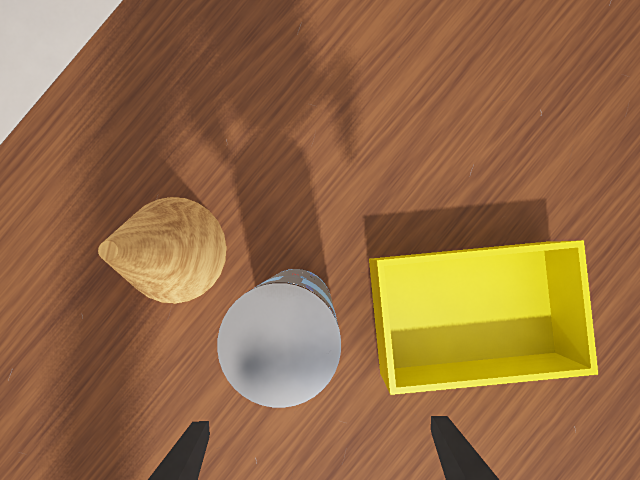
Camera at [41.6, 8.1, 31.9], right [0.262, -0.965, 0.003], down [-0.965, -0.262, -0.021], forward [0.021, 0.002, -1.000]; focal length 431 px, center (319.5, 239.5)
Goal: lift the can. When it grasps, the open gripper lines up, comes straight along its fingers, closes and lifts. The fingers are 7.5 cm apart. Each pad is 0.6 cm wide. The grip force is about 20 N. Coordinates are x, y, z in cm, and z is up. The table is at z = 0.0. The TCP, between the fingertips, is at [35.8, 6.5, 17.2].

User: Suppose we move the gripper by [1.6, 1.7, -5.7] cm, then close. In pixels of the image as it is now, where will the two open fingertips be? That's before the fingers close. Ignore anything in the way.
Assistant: [215, 334] and [374, 331]

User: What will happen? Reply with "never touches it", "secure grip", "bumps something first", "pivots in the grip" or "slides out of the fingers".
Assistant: secure grip

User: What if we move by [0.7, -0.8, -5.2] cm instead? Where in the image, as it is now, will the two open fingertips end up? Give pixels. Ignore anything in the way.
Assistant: [260, 369] and [423, 365]

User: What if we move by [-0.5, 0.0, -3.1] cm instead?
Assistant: [224, 408] and [408, 404]

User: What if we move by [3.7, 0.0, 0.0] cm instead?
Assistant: [238, 321] and [458, 316]

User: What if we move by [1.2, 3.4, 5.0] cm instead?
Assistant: [18, 427] and [355, 419]

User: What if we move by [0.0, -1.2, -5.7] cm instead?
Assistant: [263, 383] and [423, 380]

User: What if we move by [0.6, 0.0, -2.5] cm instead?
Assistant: [229, 386] and [418, 382]

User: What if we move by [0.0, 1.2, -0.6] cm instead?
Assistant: [182, 411] and [394, 406]

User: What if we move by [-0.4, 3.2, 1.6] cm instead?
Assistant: [89, 435] and [338, 429]
